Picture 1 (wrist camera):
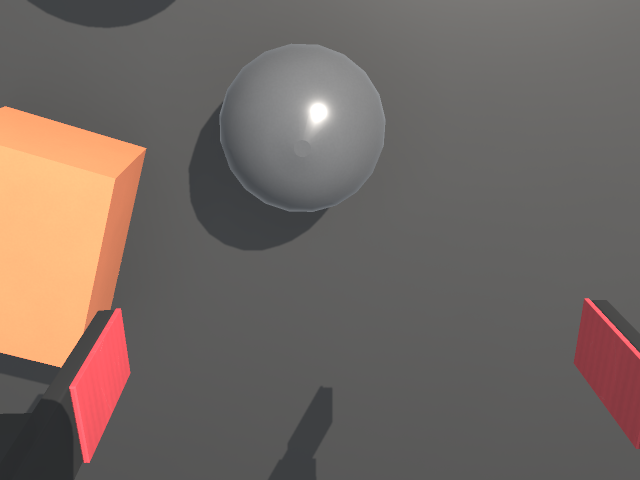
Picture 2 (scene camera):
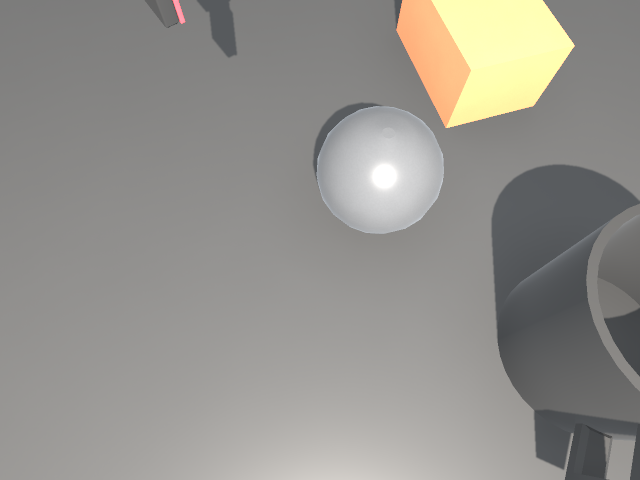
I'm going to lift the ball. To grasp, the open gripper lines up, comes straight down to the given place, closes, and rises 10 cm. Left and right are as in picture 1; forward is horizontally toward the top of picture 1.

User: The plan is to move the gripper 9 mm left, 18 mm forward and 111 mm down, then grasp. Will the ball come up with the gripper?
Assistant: Yes

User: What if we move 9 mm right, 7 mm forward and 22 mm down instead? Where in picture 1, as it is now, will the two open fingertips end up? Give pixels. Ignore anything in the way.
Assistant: [179, 273] and [579, 265]

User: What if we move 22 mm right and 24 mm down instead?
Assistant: [233, 293] and [622, 285]

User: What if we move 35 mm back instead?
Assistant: [142, 461] and [557, 451]

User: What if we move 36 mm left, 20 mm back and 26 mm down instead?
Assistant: [28, 354] and [402, 346]

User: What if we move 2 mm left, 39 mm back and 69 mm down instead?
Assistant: [185, 336] and [477, 329]

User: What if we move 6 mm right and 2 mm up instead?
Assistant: [150, 346] and [608, 336]
